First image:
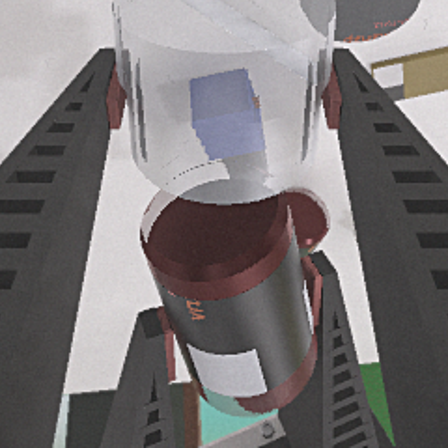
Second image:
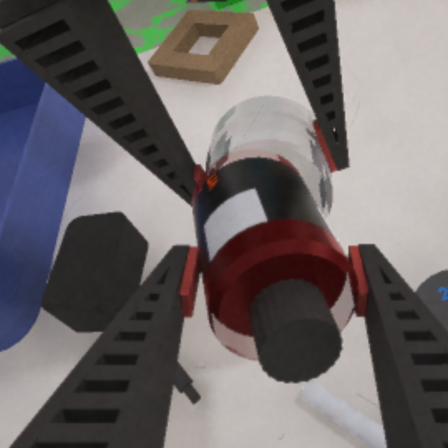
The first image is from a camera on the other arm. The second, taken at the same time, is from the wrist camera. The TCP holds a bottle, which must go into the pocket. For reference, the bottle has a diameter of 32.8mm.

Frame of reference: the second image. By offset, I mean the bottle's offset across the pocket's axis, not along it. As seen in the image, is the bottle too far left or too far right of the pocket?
Too far left
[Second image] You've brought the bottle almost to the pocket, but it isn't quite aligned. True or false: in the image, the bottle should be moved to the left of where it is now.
False
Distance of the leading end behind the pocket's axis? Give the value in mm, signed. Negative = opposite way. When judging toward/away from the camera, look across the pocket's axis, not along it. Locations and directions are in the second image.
-7
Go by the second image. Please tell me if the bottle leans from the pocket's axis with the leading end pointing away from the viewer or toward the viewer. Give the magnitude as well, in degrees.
away, 3°
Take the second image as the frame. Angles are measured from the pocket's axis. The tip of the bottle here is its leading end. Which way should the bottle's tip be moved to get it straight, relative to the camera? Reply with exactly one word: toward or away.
toward
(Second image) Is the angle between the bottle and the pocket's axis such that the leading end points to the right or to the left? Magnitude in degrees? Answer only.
left, 11°
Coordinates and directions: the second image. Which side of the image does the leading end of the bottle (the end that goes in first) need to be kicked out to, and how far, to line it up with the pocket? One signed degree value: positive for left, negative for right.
-11°
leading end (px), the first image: (211,208)
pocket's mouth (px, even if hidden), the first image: (223,137)
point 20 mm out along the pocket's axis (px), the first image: (223,207)
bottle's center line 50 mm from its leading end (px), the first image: (253,352)
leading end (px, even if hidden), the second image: (248,199)
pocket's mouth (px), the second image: (268,198)
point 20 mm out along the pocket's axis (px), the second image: (268,234)
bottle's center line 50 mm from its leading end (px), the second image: (287,311)
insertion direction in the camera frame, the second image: [0.01, -0.51, 0.86]
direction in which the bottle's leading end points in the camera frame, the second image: [-0.19, -0.47, 0.86]
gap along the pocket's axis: 12 mm
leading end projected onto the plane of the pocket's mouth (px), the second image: (249,178)
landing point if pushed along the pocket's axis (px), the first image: (211,163)
